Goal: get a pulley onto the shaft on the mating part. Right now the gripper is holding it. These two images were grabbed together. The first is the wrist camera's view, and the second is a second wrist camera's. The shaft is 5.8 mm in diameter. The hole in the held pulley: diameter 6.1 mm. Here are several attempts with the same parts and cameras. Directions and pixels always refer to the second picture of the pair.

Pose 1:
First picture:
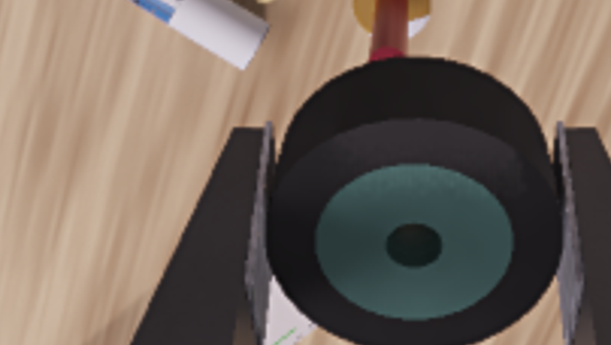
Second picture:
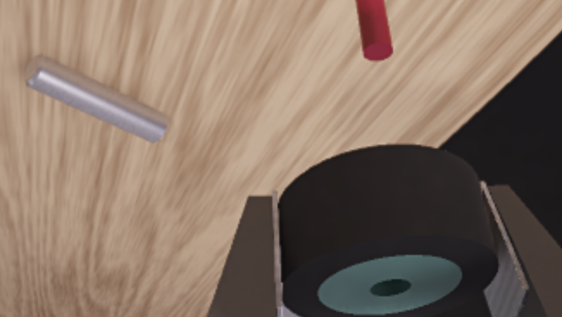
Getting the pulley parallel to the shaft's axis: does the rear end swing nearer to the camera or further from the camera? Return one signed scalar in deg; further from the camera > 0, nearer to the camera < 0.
8
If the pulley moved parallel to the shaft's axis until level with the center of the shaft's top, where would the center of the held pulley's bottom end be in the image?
(359, 43)
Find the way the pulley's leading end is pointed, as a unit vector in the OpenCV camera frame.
[-0.01, -0.72, 0.69]
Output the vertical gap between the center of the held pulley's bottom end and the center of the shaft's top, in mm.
31 mm

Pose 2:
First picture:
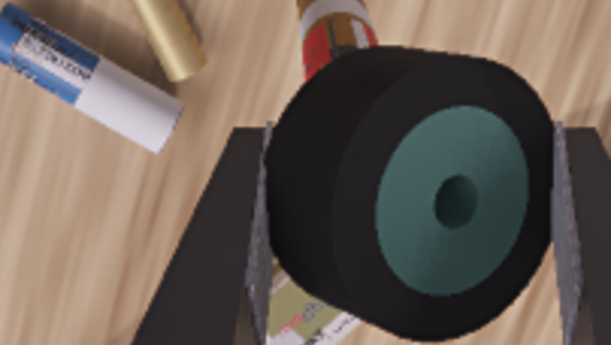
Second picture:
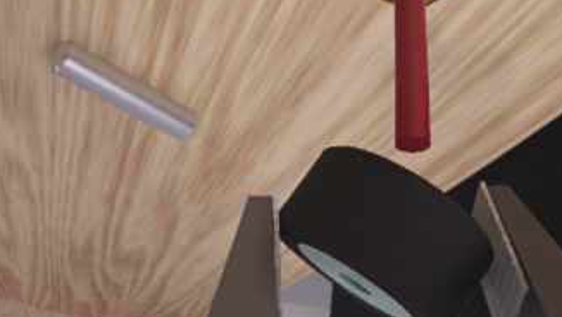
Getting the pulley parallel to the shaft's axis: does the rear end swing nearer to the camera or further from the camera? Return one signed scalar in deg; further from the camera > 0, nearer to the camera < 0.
-2
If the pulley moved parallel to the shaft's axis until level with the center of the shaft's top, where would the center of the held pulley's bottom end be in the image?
(408, 155)
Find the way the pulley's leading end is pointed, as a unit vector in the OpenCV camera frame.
[0.60, -0.74, 0.31]
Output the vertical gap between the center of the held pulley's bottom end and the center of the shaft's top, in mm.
9 mm

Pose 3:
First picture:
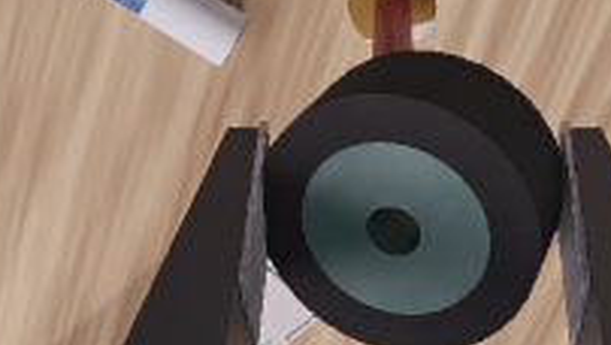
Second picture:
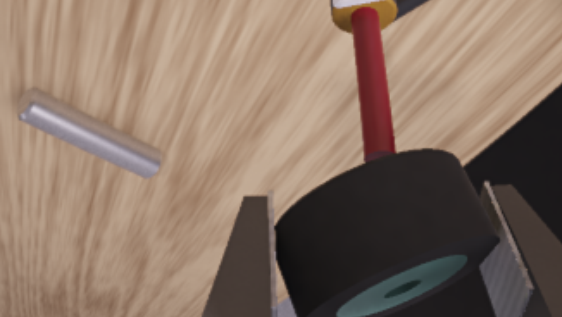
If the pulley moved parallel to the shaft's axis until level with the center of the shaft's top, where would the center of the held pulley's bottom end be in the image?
(360, 138)
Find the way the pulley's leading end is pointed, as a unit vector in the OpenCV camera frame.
[-0.31, -0.76, 0.57]
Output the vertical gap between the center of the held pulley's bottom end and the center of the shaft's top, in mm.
12 mm
